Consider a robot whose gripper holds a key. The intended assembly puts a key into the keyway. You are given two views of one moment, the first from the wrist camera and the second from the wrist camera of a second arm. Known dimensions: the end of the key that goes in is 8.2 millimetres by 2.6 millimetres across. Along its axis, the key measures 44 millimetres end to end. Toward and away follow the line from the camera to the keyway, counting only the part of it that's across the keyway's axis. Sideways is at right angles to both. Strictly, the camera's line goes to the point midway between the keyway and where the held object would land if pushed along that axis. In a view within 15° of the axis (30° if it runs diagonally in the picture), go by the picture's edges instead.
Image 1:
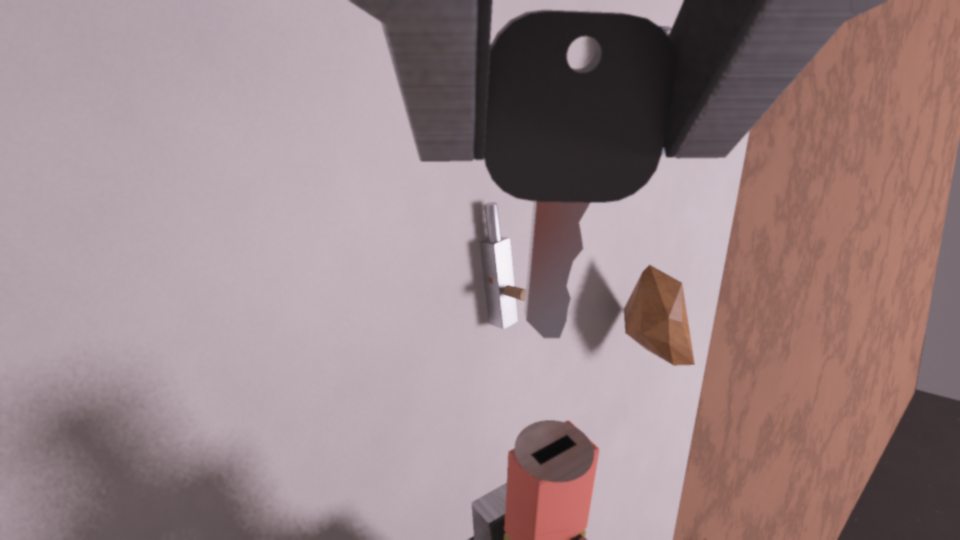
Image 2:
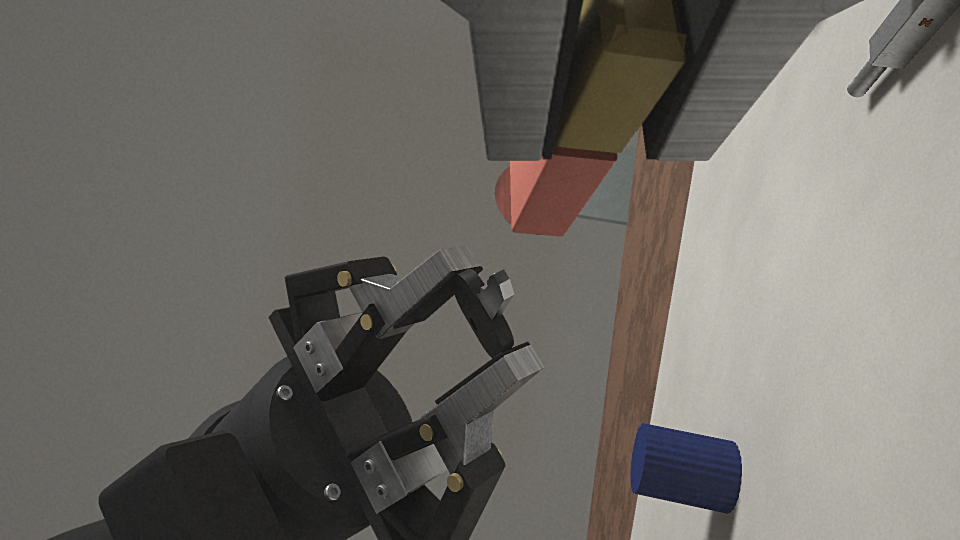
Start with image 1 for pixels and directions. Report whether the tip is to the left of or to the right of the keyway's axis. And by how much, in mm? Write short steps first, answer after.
Tip at [550, 333], keyway at [554, 449]
Gap along the axis ≈ 27.6 mm
Pushed straight in, it lands at [539, 458]
Its miss has a component of 13.4 px to the left
Scale that way ≈ 5.7 px/mm
Offset = 13.4 / 5.7 = 2.4 mm
Answer: left, 2.4 mm
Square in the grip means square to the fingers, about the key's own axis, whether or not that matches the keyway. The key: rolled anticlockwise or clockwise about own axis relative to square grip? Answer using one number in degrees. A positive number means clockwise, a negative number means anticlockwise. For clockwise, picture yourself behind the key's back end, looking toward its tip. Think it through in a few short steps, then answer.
Across its tip, its midline runs from [542, 333] to [558, 333]
Square in the fingers, that would run from [542, 333] to [558, 333]
So it's rolled about 0°
Answer: 0
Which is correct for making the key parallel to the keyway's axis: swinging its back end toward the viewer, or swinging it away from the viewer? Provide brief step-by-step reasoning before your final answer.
If it were straight, the key would be seen about 53° from end-on
It's seen about 58° from end-on
Its back end leans 58 - 53 = 5° away from the viewer, so its tip points toward the viewer
Answer: toward
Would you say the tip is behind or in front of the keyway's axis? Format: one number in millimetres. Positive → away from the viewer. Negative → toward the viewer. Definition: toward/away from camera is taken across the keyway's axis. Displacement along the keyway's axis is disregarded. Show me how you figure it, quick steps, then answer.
Image 1: tip at [550, 333], keyway at [554, 449]
Image 2: tip at [501, 276], keyway at [536, 196]
Let g be the gap along the axis, d the offset away from image 1's camera, and s the offset to the right in image 1
s ≈ -2.3 mm
In image 1 it looks 16.6 mm out along the axis: 0.67 g + 0.74 d + 0.01 s = 16.6
In image 2 it looks 17.9 mm out along the axis: 0.56 g - 0.78 d - 0.29 s = 17.9
Solving: g = 27.4 mm, d = -2.4 mm
Answer: -2.4
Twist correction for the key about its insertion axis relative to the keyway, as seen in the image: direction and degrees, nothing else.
counterclockwise 31°
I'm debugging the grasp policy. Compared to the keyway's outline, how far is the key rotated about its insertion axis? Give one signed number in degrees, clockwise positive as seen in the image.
31°
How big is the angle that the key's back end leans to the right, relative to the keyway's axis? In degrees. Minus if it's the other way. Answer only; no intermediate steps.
1
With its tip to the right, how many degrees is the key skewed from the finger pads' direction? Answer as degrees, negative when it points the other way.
-2
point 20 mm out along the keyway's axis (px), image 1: [562, 363]
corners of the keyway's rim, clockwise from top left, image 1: [530, 454], [566, 434], [577, 444], [540, 465]
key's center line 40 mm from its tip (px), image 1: [581, 51]
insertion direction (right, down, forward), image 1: [0.00, 0.85, 0.52]
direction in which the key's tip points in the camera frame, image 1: [-0.04, 0.89, 0.45]
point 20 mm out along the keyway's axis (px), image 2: [509, 247]
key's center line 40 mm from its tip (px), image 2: [478, 321]
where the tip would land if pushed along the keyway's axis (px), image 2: [536, 214]
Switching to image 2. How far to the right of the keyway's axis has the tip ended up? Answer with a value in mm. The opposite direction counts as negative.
1.4
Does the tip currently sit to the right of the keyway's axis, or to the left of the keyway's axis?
right
